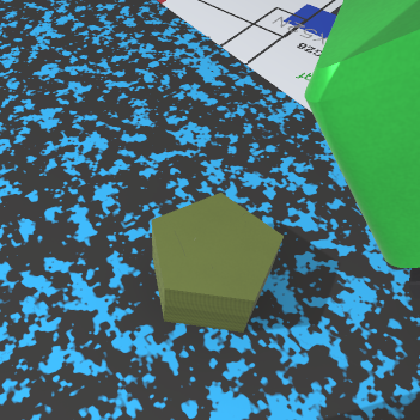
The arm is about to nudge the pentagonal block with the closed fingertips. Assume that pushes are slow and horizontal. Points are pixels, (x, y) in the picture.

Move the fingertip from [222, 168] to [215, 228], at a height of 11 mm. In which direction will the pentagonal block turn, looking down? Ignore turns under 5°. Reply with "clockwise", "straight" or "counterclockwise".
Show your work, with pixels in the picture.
In the picture, it goes mostly down.
The center of mass is at [211, 263].
The push's line passes through the center of mass.
Pushing down, through the center of mass, slides it with almost no turn.
Answer: straight
